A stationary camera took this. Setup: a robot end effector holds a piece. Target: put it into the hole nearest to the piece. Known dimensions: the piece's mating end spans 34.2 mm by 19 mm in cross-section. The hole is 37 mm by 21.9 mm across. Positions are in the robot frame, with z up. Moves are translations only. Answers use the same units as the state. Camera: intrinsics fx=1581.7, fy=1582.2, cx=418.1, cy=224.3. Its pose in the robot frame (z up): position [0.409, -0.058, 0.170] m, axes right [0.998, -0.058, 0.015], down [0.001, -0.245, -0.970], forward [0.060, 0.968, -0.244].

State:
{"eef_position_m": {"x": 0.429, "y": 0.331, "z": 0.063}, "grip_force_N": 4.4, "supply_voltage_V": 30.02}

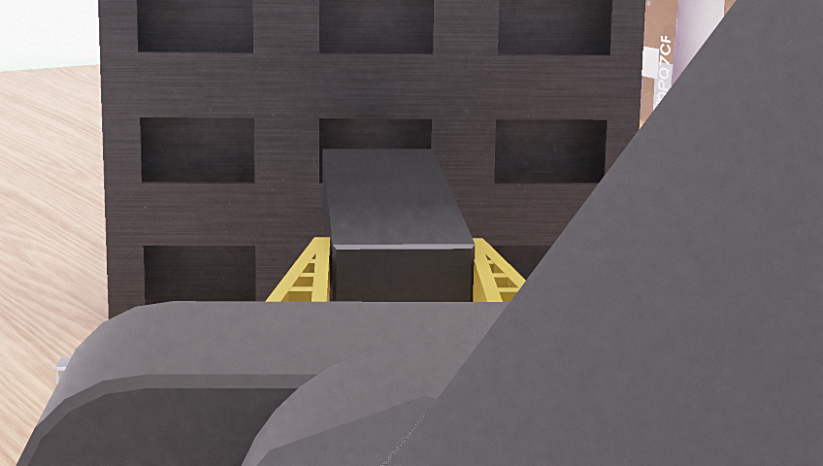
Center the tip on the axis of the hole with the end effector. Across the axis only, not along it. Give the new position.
{"x": 0.429, "y": 0.331, "z": 0.066}
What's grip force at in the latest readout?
4.4 N
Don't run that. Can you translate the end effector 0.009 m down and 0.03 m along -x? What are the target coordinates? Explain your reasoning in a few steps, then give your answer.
Now at {"x": 0.429, "y": 0.331, "z": 0.063}
Move by {"x": -0.030, "y": 0.000, "z": -0.009}
x: 0.429 - 0.030 = 0.399
y: 0.331 + 0.000 = 0.331
z: 0.063 - 0.009 = 0.054
Answer: {"x": 0.399, "y": 0.331, "z": 0.054}
